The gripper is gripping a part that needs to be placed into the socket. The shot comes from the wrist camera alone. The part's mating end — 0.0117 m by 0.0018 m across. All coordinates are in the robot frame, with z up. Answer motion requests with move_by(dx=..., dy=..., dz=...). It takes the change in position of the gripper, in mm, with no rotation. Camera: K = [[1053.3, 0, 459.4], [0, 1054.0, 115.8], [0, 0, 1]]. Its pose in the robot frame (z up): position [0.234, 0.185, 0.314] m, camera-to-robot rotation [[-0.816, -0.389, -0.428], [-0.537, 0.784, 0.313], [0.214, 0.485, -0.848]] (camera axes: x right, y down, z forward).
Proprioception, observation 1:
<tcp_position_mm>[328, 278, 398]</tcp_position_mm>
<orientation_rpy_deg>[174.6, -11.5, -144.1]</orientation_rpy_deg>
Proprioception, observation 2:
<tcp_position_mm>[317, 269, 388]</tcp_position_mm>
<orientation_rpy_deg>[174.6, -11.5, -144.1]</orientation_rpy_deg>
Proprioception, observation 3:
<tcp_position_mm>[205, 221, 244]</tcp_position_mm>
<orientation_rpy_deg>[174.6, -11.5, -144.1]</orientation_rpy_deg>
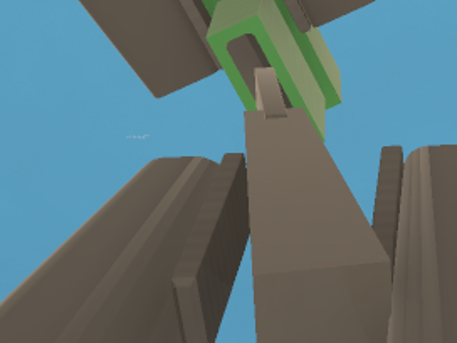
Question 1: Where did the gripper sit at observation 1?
[328, 278, 398]
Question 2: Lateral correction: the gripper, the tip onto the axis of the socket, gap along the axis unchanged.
move_by(dx=0, dy=0, dz=0)
